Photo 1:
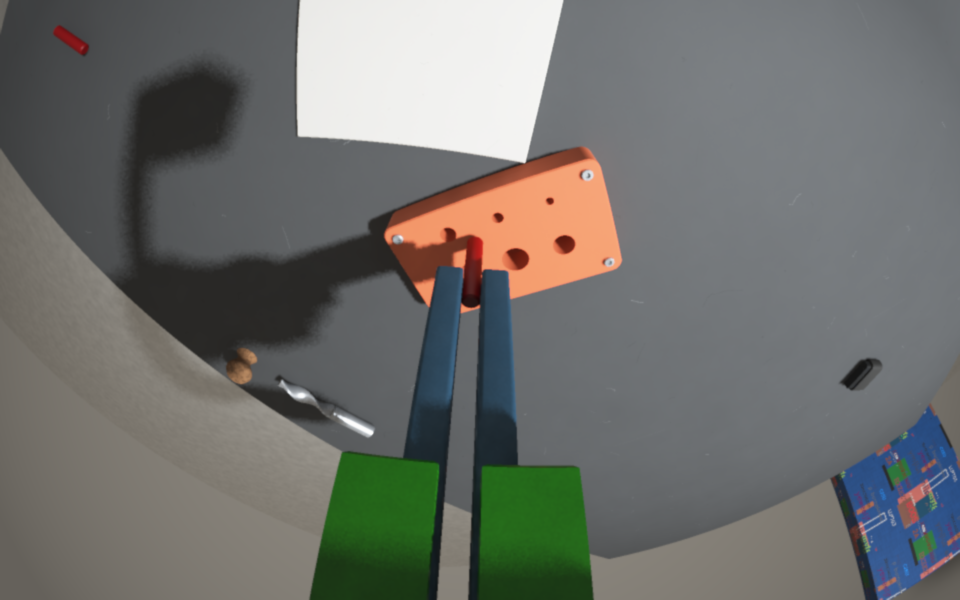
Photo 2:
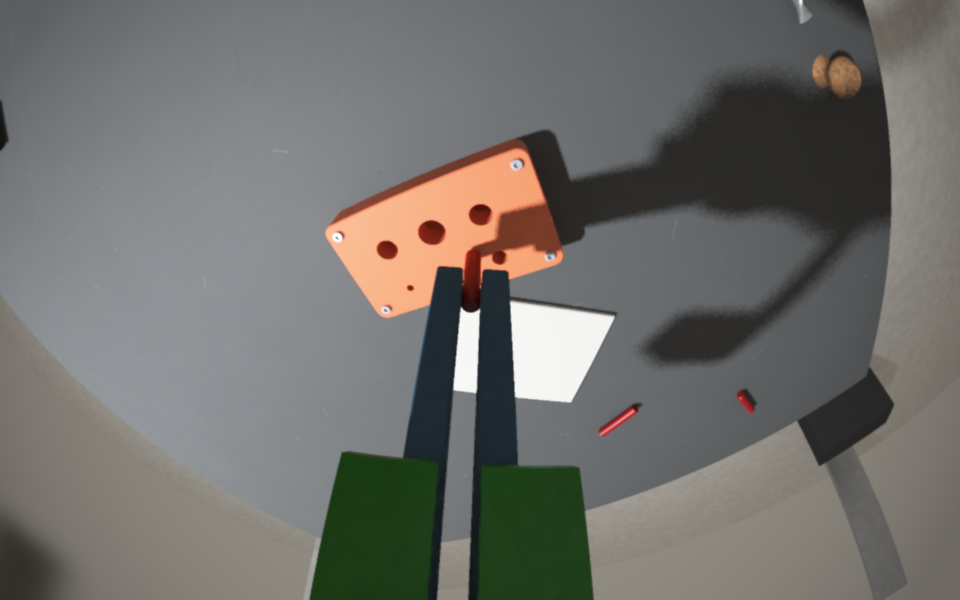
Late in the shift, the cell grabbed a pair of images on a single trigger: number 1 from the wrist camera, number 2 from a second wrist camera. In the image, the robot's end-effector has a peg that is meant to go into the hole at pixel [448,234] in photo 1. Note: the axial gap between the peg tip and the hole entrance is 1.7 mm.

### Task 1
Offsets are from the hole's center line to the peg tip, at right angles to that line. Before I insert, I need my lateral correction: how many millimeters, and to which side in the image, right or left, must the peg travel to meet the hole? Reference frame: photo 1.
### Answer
10.7 mm, left
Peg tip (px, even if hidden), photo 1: (475, 242)
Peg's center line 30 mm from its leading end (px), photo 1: (471, 294)
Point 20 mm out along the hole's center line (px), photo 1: (442, 264)
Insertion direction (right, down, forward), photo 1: [0.03, -0.66, 0.75]
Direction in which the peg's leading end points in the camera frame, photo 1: [0.03, -0.68, 0.73]
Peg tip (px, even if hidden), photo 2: (473, 255)
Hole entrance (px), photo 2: (499, 258)
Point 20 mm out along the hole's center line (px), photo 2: (501, 287)
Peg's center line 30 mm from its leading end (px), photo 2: (470, 299)
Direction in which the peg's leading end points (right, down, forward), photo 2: [0.01, -0.58, 0.81]
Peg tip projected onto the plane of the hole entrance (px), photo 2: (473, 253)
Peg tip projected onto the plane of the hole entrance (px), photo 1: (475, 239)
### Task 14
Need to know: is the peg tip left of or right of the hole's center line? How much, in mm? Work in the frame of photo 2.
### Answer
Left, 10.5 mm
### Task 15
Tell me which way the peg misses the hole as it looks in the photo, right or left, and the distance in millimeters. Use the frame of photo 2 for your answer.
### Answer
Left, 10.5 millimeters
